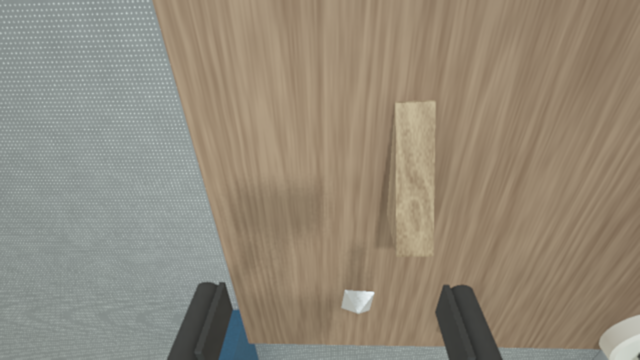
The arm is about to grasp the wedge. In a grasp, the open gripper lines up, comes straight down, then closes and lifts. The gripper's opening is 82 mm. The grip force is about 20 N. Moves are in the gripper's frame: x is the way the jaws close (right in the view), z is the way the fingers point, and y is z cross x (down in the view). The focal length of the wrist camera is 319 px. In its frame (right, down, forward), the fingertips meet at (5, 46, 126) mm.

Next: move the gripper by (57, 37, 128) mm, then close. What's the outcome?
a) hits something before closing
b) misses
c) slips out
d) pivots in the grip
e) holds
e

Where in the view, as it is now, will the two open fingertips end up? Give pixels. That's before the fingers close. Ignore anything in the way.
(353, 185) and (459, 185)

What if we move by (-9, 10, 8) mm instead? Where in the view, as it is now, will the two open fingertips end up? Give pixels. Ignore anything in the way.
(219, 294) and (408, 296)

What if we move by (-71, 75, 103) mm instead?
(193, 242) and (294, 243)
